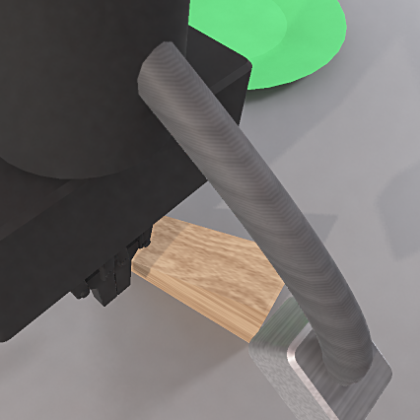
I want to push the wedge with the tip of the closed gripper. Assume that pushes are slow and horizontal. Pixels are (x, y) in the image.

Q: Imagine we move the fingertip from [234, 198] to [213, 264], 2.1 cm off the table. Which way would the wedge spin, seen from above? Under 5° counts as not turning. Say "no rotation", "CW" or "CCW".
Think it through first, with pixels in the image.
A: In the image, it goes mostly down.
The center of mass is at [210, 271]. Projected to the push's height, it's at [211, 267].
The push's line passes through the center of mass.
Pushing down, through the center of mass, slides it with almost no turn.
Answer: no rotation
